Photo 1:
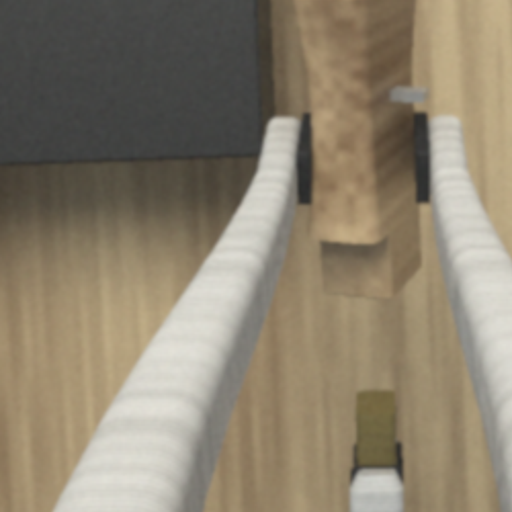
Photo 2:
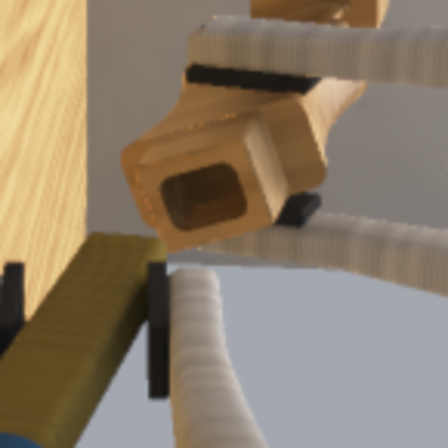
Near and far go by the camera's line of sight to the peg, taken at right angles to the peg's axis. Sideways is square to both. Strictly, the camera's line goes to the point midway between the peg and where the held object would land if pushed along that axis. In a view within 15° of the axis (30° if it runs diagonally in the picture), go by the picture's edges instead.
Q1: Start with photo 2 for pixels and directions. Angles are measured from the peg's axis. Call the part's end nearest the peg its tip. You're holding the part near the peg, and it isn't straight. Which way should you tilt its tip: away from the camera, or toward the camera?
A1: toward
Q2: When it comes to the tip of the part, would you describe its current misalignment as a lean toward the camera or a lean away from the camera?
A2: Away
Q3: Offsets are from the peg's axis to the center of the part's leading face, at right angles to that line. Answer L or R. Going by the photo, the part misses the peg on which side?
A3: R
